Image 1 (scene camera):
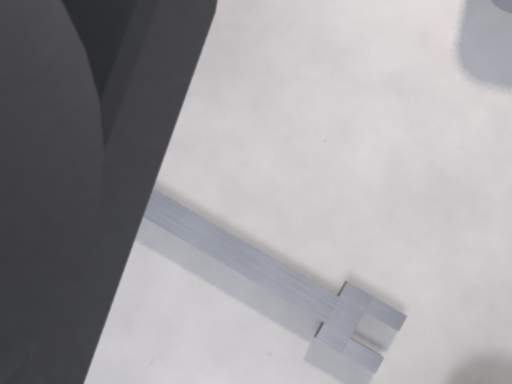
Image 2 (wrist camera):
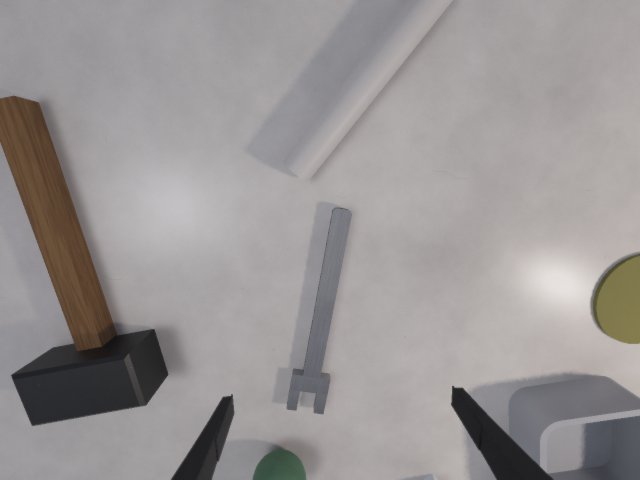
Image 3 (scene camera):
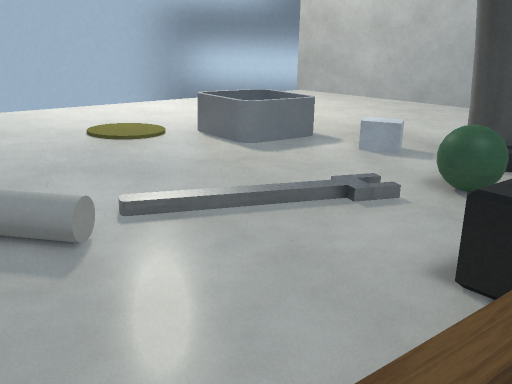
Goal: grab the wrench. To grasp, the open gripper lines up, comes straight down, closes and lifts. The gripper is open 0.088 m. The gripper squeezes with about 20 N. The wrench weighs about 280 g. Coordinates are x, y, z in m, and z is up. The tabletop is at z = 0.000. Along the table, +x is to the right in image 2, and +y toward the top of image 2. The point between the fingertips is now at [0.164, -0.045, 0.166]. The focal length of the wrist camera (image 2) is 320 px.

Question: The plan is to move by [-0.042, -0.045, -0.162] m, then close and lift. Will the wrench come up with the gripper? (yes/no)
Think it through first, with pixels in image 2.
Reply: Open fingertips: [232, 325] and [327, 321]
Their height above the table: 0.004 m
Way in: a finger hits the wrench at [327, 320].
Answer: no

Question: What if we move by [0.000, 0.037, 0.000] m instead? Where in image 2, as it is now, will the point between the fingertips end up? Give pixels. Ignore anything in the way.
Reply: [344, 313]

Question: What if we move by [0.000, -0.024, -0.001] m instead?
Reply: [342, 447]
